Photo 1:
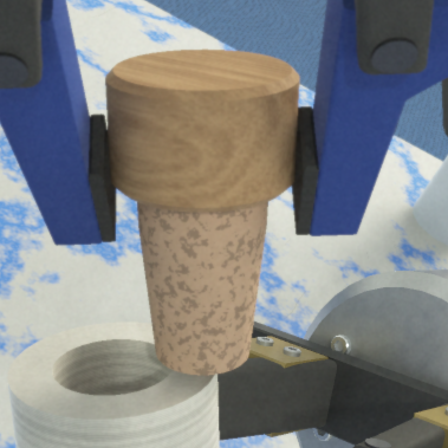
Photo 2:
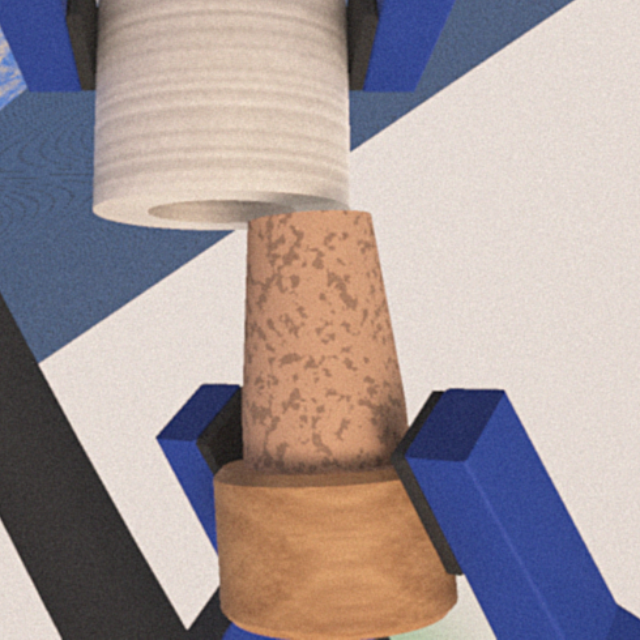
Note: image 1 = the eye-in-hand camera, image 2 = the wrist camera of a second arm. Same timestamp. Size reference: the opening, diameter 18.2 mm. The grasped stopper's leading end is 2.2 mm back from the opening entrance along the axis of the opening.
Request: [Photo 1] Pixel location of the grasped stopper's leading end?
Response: [202, 350]
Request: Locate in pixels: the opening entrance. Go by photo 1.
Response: [113, 365]
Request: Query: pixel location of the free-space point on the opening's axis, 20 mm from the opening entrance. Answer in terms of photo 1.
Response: [103, 239]
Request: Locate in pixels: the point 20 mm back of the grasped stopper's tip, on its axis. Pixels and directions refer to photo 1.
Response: [202, 225]
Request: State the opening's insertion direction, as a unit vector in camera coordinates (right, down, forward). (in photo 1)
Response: [0.03, 0.91, 0.41]
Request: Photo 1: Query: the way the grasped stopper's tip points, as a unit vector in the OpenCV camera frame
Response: [0.00, 0.89, 0.46]
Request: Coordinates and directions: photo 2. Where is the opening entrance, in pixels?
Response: [222, 212]
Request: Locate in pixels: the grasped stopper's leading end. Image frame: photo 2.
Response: [309, 218]
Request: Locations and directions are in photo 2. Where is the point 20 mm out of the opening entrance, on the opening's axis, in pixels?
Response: [222, 380]
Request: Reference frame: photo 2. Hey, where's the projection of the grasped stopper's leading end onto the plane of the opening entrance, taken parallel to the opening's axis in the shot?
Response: [308, 199]
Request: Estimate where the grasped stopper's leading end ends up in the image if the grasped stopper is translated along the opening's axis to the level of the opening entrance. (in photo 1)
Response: [203, 363]
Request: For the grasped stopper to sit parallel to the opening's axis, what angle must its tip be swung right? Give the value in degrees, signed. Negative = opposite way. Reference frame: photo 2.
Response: 3
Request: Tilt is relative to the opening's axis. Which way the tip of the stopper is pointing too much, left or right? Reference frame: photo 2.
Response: It points too much to the left.
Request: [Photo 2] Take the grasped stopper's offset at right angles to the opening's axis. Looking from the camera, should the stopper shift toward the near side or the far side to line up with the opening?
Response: Far side
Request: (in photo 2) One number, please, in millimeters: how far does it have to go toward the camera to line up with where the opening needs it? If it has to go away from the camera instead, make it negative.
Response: -8.8 mm
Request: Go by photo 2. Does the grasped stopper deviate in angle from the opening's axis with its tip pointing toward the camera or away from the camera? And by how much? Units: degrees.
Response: 2 degrees toward
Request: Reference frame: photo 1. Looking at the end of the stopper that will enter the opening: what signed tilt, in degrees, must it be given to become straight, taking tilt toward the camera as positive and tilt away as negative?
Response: 4°
